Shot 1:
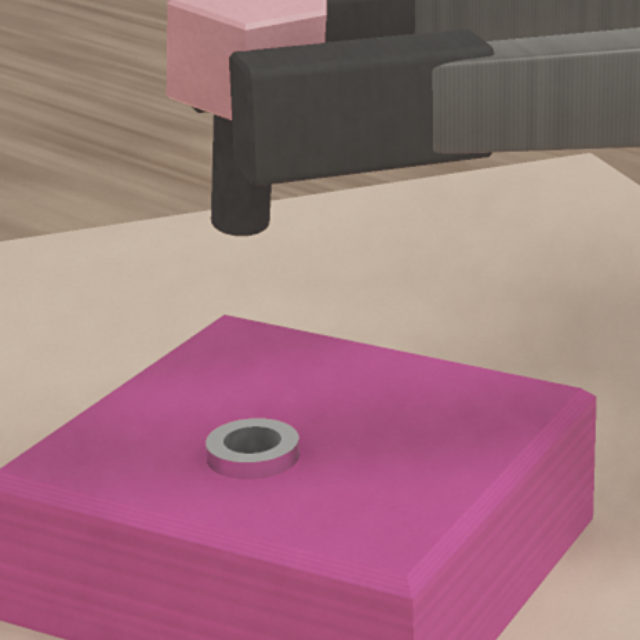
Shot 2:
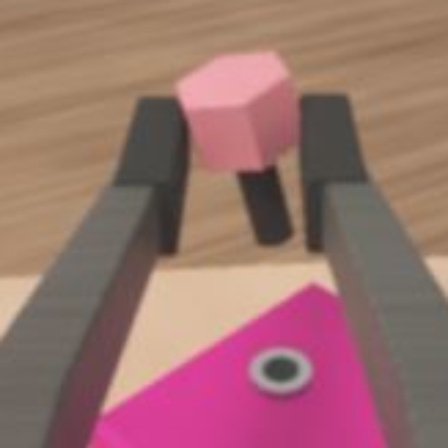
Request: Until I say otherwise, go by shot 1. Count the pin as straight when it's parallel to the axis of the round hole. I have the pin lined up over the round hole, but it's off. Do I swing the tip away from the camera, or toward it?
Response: Toward the camera.
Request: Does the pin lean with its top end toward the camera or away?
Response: toward
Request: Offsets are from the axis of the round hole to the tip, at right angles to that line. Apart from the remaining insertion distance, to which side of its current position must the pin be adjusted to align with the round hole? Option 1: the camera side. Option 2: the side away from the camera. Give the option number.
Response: 2
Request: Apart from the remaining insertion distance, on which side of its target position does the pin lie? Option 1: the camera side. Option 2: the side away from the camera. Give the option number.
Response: 1
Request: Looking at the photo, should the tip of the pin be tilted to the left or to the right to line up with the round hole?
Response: To the right.
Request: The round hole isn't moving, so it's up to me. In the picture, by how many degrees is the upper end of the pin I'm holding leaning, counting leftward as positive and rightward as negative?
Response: -4°
